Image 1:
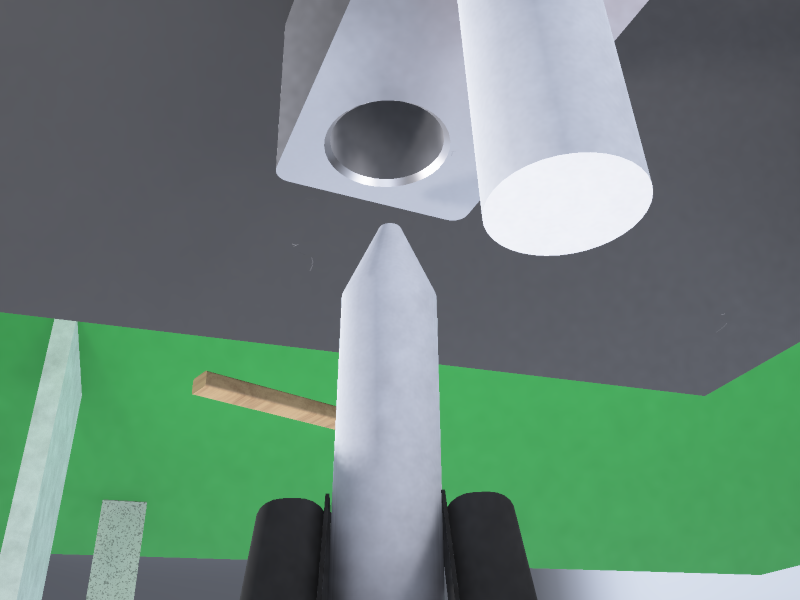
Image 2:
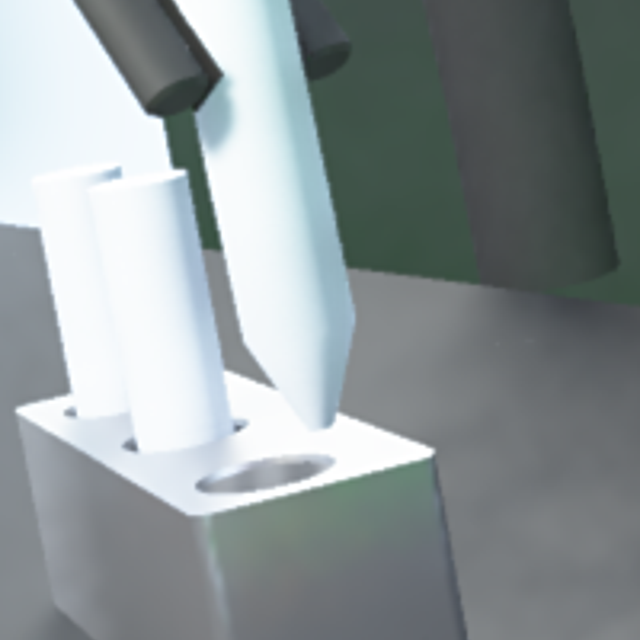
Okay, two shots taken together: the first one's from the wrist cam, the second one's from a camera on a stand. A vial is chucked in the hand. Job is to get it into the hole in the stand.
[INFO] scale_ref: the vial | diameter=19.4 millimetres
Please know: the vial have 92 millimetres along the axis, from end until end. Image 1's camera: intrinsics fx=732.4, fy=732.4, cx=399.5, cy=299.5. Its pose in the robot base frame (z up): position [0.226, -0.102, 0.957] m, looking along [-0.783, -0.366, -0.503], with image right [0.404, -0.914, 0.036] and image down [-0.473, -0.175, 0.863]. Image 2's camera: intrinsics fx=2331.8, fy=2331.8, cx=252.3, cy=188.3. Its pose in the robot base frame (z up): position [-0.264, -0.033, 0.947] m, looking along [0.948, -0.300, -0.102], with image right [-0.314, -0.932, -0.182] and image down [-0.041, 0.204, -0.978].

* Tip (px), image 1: [390, 229]
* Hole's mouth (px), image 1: [387, 146]
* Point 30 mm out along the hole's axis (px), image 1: [391, 271]
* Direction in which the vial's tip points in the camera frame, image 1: [0.00, -0.86, 0.50]
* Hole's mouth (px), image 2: [266, 473]
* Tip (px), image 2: [320, 427]
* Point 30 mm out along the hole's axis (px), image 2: [235, 308]
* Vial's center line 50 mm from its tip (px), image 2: [259, 142]
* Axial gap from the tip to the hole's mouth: 8.9 mm
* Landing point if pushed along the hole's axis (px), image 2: [330, 477]
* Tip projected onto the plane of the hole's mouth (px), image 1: [388, 197]
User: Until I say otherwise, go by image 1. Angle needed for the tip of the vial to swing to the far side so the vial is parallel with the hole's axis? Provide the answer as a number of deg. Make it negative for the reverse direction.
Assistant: 0
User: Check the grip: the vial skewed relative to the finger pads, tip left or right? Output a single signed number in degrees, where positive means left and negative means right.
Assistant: -2
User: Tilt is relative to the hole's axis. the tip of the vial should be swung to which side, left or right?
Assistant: left
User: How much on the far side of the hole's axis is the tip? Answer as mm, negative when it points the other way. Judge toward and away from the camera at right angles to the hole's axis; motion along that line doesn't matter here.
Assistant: 16.3
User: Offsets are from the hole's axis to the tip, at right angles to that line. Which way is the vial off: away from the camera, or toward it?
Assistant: away
